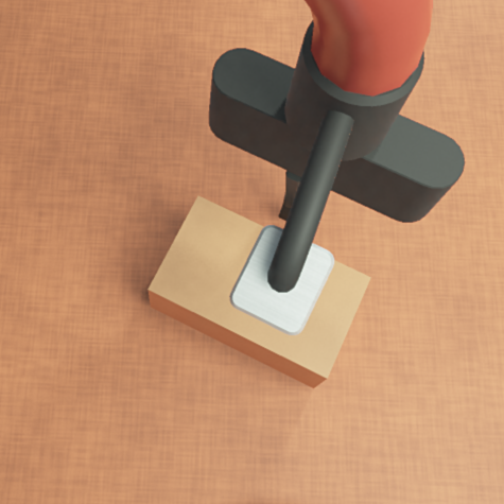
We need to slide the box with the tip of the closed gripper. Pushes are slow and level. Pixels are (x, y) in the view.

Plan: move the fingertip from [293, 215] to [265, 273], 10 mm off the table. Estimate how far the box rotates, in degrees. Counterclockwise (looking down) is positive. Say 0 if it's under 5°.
0
